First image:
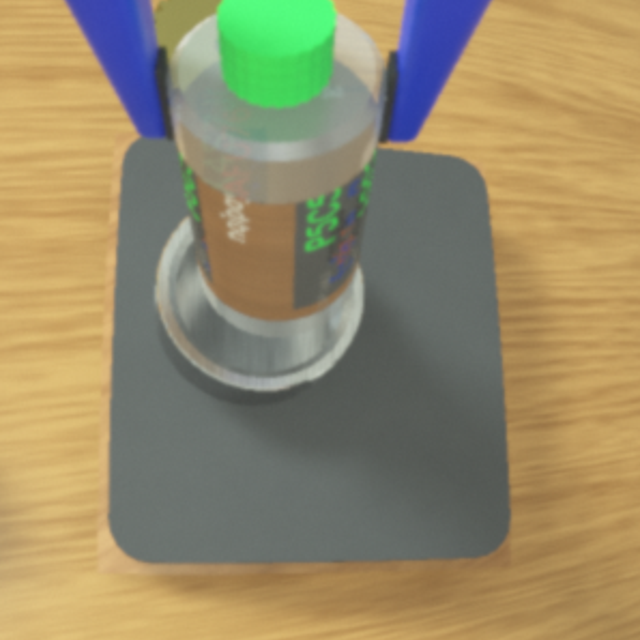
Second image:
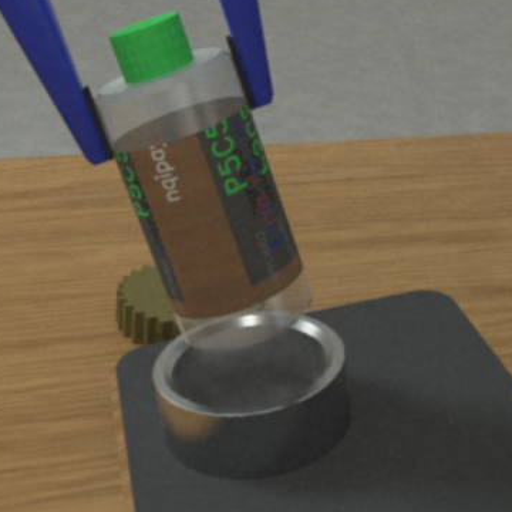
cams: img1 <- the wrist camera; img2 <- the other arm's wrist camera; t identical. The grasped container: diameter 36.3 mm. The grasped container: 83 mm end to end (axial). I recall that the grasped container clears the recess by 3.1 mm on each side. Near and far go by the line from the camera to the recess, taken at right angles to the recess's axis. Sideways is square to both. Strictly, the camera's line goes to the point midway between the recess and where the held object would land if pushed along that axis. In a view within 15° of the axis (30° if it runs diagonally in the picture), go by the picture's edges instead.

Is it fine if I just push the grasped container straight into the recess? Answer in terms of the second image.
Not yet. Swing the grasped container's rear end 11 deg right and 7 deg toward the camera, pivoting on its leading end. Then slide it straight in.
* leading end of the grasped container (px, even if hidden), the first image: [278, 270]
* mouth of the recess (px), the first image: [262, 286]
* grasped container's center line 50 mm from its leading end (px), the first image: [277, 141]
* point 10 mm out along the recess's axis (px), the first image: [268, 272]
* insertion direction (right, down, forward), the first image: [-0.19, 0.18, 0.96]
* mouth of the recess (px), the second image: [248, 358]
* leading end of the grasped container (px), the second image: [249, 320]
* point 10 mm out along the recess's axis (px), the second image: [243, 326]
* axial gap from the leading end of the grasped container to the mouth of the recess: 11.3 mm
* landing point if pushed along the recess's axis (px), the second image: [255, 356]
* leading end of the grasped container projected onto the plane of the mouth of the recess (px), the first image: [270, 285]
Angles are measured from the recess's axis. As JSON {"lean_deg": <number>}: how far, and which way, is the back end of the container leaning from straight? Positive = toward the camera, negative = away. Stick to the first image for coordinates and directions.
{"lean_deg": -4}
